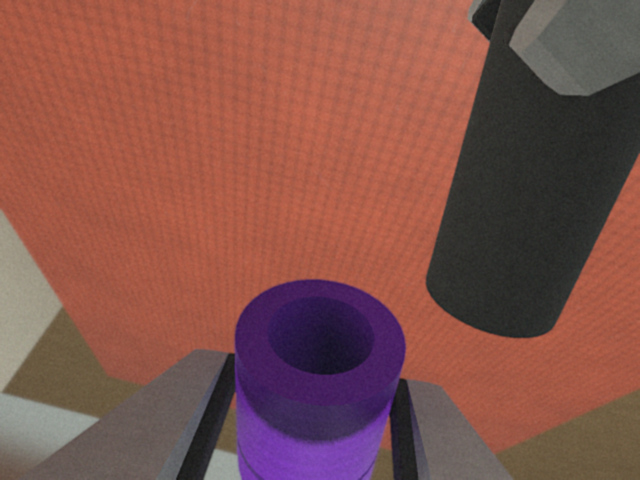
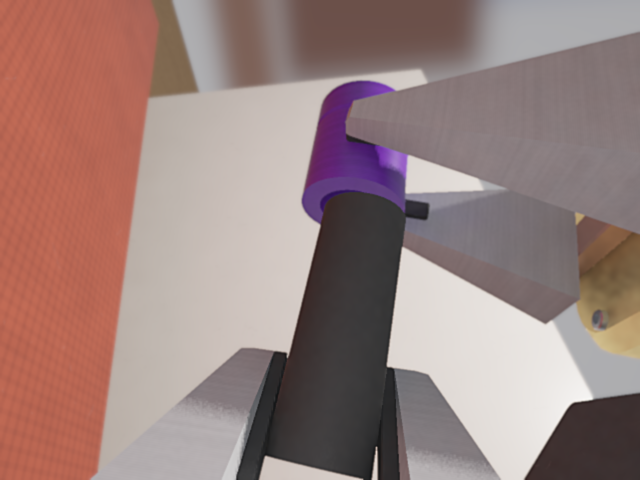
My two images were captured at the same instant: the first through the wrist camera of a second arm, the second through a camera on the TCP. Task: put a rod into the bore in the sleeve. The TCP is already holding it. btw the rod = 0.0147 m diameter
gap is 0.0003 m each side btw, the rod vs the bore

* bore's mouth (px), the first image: (321, 331)
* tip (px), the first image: (488, 294)
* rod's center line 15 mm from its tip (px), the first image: (534, 171)
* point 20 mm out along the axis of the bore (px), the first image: (337, 207)
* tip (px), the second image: (364, 216)
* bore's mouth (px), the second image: (351, 208)
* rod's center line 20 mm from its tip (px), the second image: (344, 324)
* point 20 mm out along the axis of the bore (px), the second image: (340, 288)
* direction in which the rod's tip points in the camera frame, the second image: [0.20, -0.86, 0.47]
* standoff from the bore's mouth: 13.4 mm
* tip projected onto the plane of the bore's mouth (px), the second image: (371, 157)
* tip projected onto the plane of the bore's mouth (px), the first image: (457, 372)
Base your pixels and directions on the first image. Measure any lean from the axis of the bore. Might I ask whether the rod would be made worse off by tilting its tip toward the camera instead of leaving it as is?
Yes
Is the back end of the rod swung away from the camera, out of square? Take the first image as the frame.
Yes
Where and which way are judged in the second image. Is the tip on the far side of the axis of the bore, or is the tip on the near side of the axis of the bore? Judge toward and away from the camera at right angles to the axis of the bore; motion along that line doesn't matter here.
near side
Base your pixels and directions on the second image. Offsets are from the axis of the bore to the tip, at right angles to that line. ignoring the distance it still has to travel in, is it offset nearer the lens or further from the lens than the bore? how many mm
nearer the lens, 18.9 mm
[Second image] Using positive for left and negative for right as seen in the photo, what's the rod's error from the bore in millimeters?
-2.7 mm
